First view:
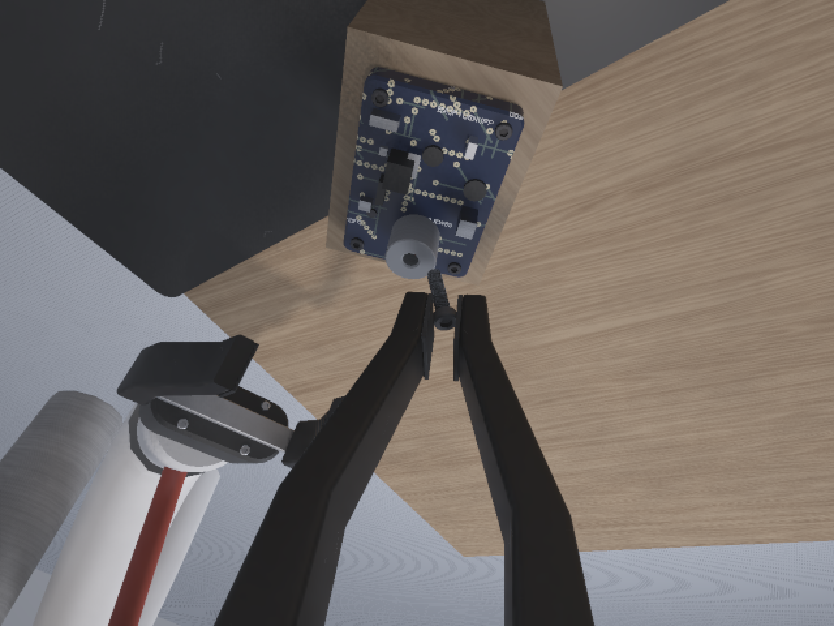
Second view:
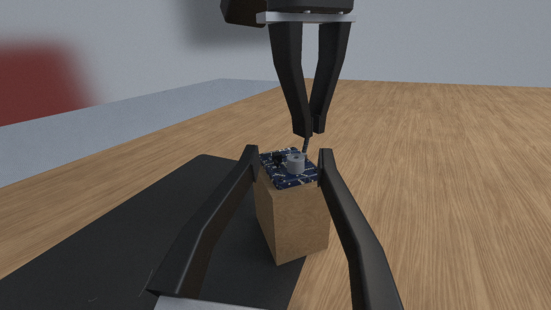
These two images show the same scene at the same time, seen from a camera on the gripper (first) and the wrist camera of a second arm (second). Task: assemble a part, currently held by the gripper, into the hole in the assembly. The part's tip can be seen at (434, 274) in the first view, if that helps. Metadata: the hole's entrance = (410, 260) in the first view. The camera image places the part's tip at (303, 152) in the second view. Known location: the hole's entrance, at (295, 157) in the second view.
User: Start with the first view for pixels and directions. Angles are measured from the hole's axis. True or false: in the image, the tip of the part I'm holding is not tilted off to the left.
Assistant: False

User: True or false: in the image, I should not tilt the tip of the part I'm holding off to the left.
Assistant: True

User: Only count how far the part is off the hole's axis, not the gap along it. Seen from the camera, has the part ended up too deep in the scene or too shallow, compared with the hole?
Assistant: Too deep

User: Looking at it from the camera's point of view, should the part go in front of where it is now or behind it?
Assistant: front

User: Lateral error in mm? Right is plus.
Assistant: 8.9 mm

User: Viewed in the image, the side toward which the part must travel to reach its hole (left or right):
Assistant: Left
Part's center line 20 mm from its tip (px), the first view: (444, 315)
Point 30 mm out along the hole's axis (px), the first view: (397, 323)
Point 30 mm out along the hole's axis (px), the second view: (295, 128)
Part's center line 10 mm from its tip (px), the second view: (306, 142)
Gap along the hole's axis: 3.6 mm
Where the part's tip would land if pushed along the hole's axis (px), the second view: (303, 155)
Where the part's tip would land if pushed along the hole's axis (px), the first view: (435, 267)
